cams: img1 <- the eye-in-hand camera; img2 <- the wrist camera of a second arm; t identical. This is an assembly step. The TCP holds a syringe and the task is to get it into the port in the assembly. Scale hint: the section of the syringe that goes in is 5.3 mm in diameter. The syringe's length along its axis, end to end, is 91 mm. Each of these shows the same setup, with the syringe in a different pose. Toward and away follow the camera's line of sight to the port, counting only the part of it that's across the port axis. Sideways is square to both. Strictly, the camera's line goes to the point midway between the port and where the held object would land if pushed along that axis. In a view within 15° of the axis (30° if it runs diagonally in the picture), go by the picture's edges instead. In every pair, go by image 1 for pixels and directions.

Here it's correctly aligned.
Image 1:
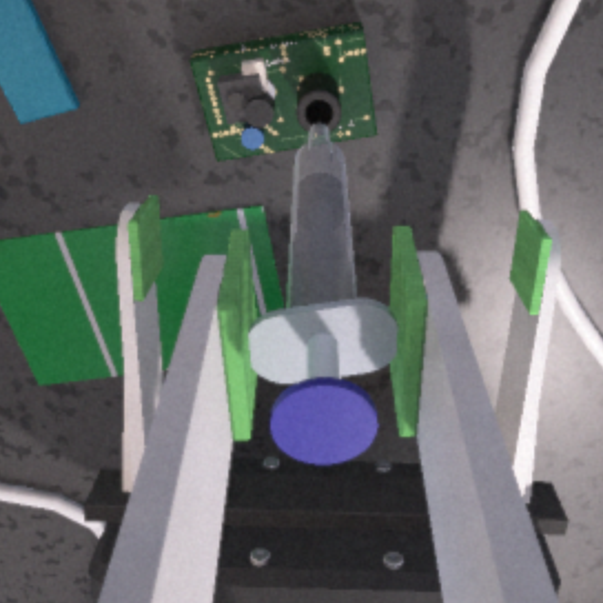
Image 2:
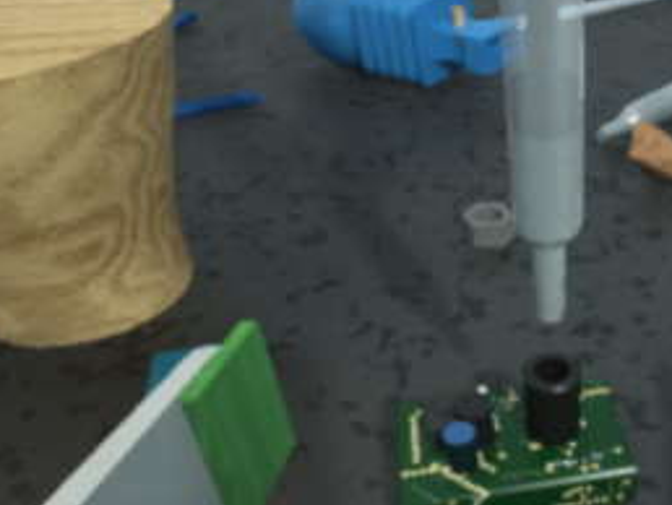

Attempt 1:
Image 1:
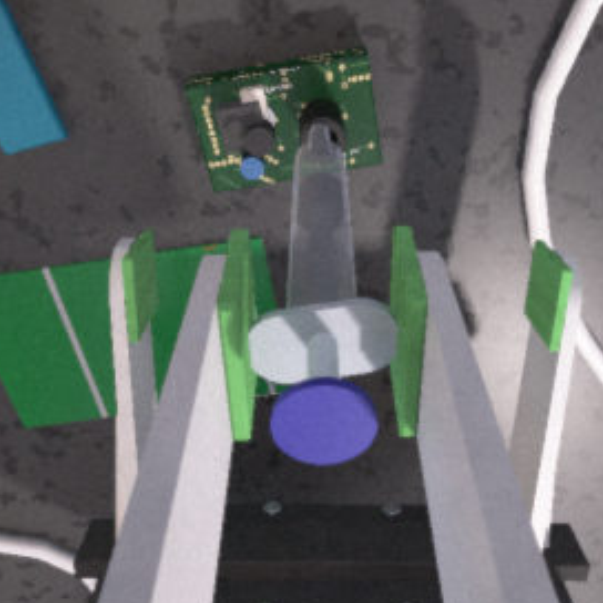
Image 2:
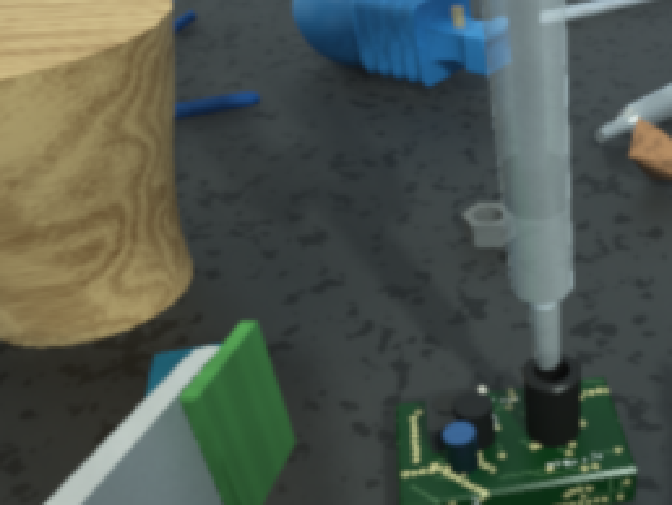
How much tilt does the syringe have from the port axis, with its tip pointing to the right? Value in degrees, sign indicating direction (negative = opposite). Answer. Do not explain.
1

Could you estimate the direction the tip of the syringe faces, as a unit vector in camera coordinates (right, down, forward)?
[-0.03, -0.57, 0.82]

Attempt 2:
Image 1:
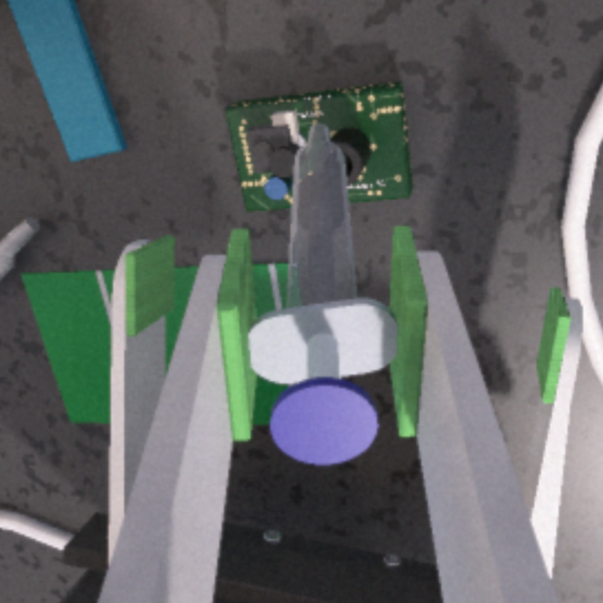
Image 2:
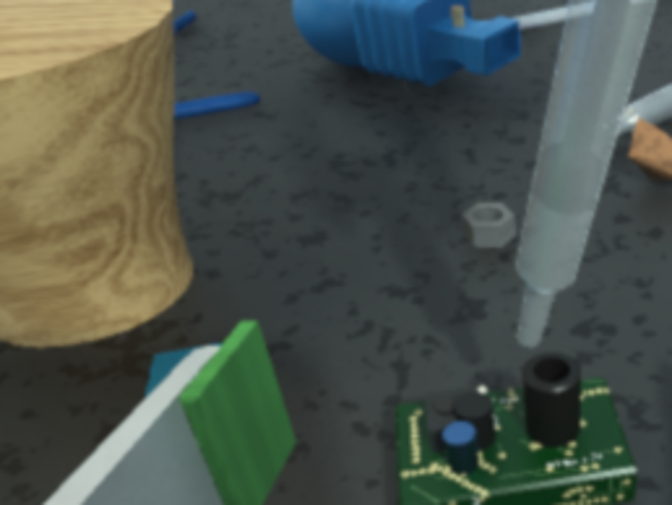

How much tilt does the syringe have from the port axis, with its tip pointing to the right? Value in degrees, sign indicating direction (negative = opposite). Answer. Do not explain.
-12

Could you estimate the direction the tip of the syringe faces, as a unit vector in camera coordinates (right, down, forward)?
[-0.03, -0.57, 0.82]

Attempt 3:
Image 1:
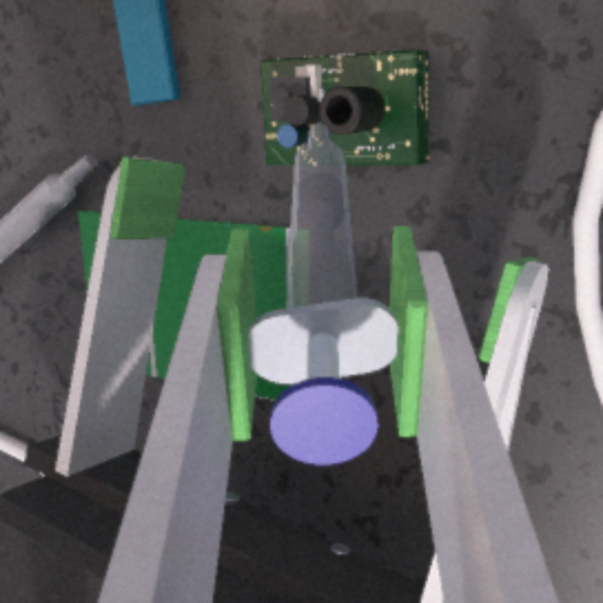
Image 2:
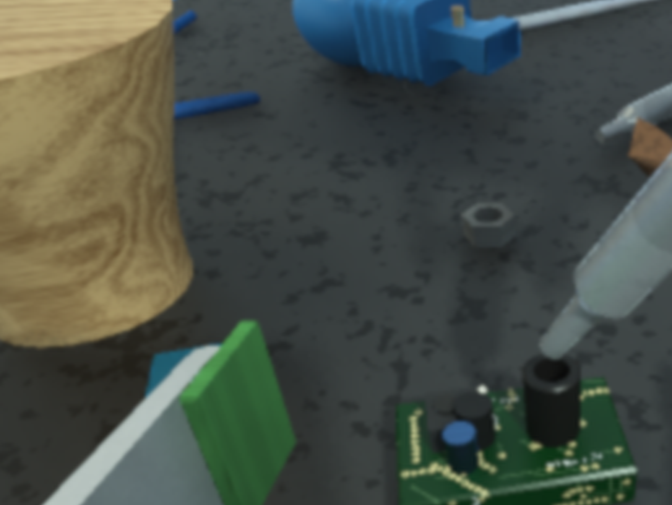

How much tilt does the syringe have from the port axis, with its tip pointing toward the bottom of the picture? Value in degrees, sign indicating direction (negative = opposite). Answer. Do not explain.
-20

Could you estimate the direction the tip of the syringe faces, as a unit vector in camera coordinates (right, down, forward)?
[-0.03, -0.57, 0.82]

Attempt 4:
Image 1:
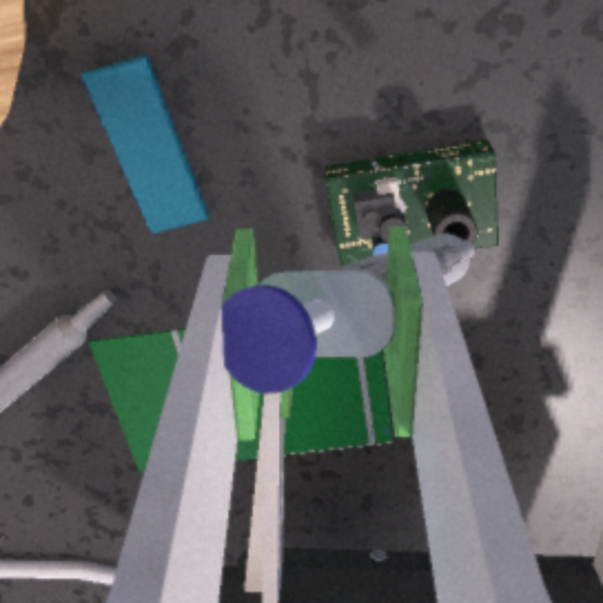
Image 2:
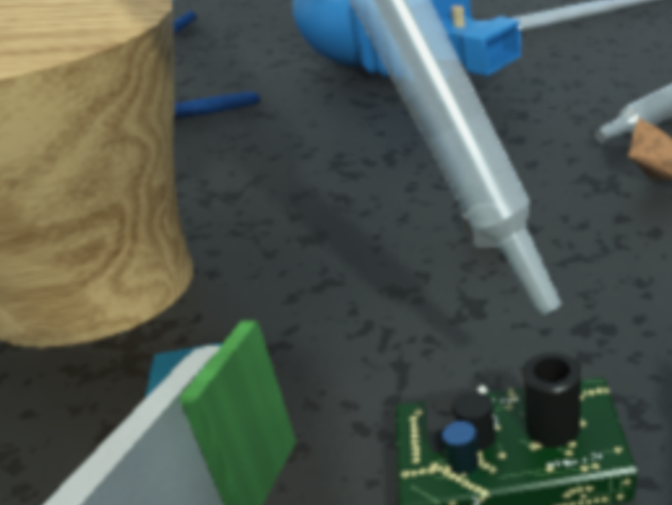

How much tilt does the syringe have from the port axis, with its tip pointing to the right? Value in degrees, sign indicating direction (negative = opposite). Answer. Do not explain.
15

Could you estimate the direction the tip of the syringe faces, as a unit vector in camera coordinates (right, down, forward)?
[0.40, -0.19, 0.89]

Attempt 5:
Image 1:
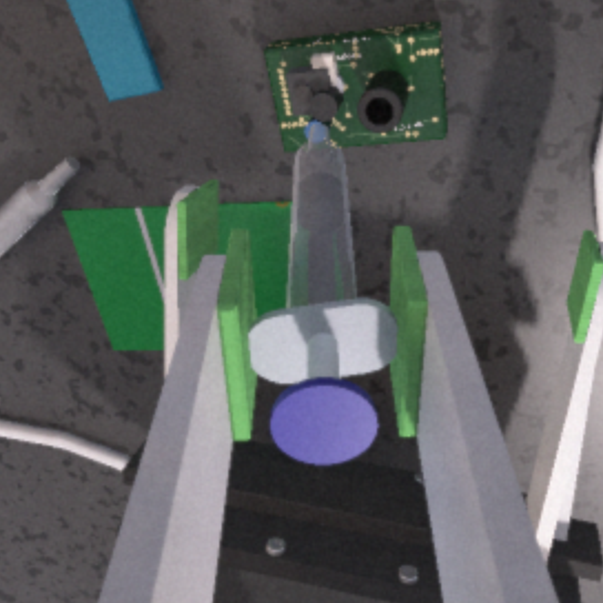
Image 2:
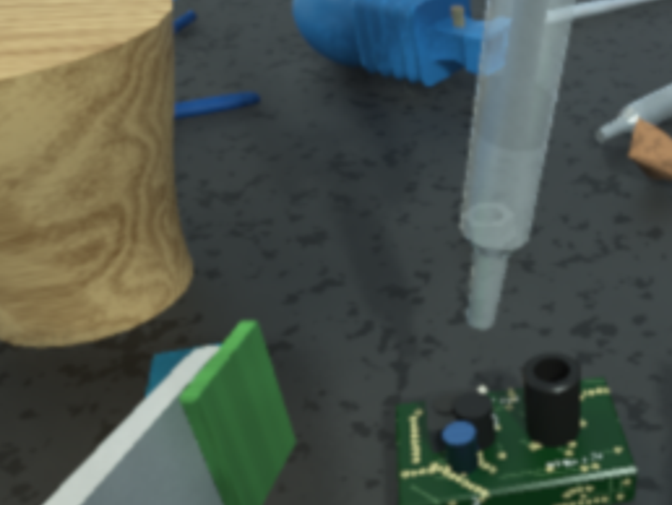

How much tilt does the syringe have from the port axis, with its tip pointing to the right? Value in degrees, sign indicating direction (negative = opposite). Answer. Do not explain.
-11

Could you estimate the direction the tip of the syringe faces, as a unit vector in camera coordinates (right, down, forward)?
[-0.03, -0.57, 0.82]
